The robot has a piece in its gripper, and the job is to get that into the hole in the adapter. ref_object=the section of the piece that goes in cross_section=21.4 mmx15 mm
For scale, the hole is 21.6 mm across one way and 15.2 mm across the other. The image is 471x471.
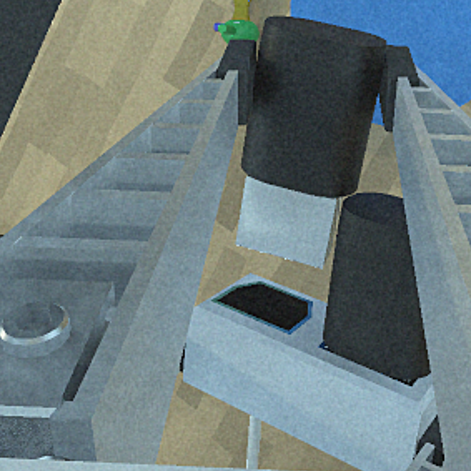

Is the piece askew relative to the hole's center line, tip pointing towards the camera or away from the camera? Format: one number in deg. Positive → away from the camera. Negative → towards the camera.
+3
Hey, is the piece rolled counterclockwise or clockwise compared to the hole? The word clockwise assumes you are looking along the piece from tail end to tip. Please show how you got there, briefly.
Across its tip, its midline runs from [245, 232] to [329, 255]
Matched to the hole, that would run from [250, 227] to [324, 260]
So it's rolled about 17° counterclockwise
Answer: counterclockwise
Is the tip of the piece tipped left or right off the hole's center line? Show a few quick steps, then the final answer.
Tip at [286, 243]
50 mm back along its center line: [324, 42]
If it were straight, that would be at [311, 39]
The difference has a component of 13.2 px right
At about 4.53 px/mm, that's 13.2 / 4.53 = 2.9 mm
Its tail end leans asin(2.9 / 50) = 3° that way, so its tip points left
Answer: left
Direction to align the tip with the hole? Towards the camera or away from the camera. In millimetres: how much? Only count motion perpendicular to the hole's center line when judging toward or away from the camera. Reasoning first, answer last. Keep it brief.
Tip at [286, 243], hole at [268, 303]
Gap along the axis ≈ 19.5 mm
Pushed straight in, it lands at [278, 314]
Its miss has a component of 9.4 px towards the camera
Scale that way ≈ 2.02 px/mm
Offset = 9.4 / 2.02 = 4.7 mm
Answer: away, 4.7 mm
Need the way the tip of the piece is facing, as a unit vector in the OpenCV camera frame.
[-0.17, 0.93, 0.34]
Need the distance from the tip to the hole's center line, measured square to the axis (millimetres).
5.5 mm
